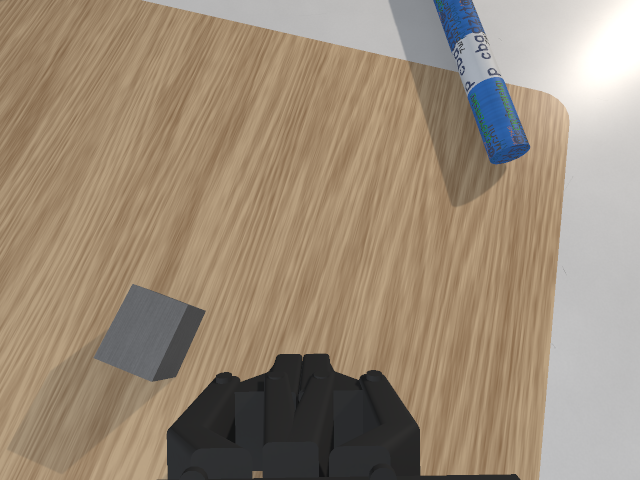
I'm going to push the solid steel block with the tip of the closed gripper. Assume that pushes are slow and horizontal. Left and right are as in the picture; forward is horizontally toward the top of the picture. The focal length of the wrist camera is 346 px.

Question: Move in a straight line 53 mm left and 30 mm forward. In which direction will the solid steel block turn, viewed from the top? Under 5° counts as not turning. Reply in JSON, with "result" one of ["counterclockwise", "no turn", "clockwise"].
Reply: {"result": "counterclockwise"}

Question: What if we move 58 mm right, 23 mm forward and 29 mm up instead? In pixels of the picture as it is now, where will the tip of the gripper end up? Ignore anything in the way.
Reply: [497, 316]

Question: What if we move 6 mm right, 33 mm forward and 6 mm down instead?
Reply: [320, 296]

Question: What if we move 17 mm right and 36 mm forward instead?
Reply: [348, 286]
